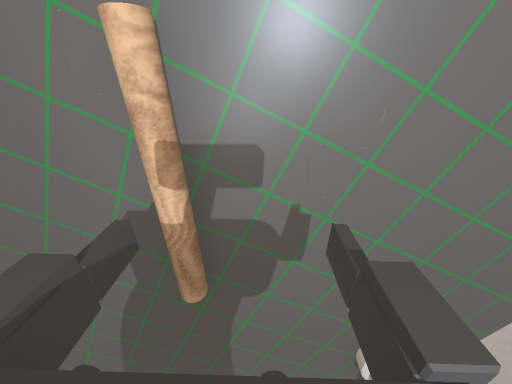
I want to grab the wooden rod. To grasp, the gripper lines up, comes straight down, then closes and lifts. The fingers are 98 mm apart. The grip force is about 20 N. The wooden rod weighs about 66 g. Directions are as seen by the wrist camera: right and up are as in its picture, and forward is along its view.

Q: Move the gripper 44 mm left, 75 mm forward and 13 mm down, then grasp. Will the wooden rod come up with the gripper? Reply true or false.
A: true

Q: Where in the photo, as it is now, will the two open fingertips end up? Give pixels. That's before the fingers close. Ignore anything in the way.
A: (134, 231) and (247, 234)
